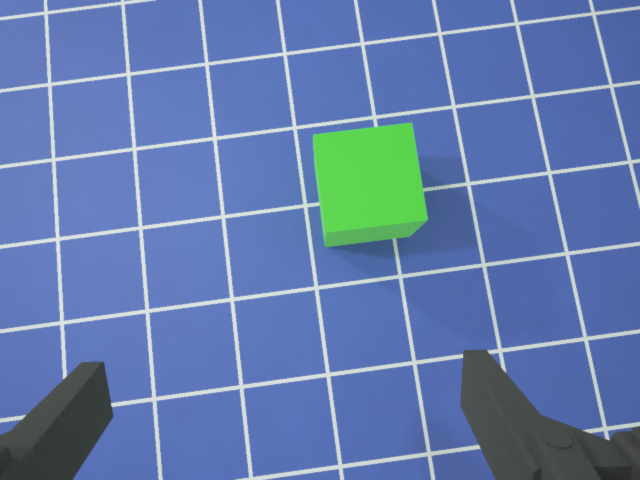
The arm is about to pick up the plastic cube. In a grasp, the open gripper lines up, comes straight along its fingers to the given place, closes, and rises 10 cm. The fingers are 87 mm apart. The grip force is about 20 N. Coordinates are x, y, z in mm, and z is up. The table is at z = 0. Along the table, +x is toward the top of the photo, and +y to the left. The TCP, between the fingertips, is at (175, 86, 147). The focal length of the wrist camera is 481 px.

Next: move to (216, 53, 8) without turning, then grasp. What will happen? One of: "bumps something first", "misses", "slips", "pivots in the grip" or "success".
misses

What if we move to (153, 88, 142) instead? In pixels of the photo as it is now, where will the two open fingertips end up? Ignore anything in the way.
(102, 477) and (451, 466)

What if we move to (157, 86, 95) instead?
(171, 421) and (421, 414)
